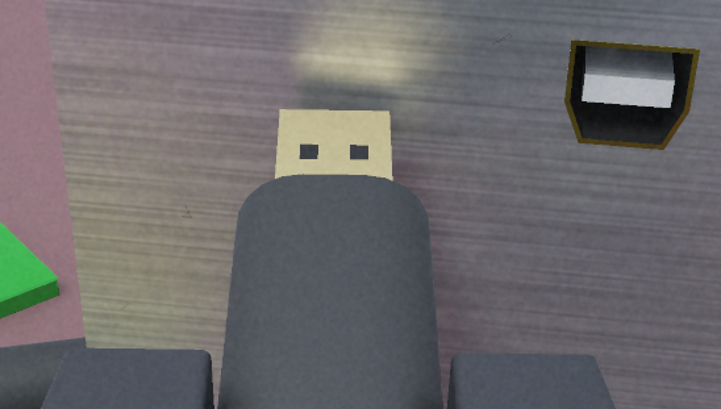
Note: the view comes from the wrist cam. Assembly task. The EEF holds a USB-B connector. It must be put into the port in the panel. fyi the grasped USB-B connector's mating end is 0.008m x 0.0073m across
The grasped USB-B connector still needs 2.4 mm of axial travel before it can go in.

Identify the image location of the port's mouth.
[628, 96]
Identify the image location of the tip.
[334, 150]
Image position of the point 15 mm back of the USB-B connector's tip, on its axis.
[332, 276]
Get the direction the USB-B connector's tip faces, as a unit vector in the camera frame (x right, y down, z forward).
[0.00, -0.63, 0.78]
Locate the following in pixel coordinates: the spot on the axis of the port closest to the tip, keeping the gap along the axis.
[628, 112]
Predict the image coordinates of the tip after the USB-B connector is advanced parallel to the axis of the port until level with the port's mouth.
[339, 134]
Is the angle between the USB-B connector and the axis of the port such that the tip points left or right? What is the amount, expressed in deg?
8.6° left
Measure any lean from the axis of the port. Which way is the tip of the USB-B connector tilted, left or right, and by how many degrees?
Left, 8.6 degrees
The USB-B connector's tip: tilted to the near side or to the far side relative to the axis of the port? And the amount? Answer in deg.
3.2° to the near side
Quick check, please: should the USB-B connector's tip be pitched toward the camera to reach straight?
No
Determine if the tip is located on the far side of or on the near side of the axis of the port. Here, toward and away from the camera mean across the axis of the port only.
far side
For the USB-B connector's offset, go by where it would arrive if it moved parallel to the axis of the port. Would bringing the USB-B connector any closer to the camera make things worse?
No
